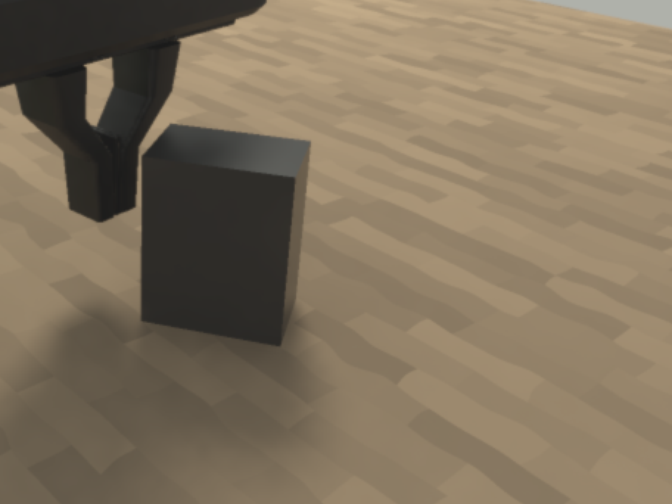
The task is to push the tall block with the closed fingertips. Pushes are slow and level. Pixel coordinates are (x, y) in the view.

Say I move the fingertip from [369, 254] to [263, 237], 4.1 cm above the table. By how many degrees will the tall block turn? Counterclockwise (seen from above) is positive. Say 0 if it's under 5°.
-21
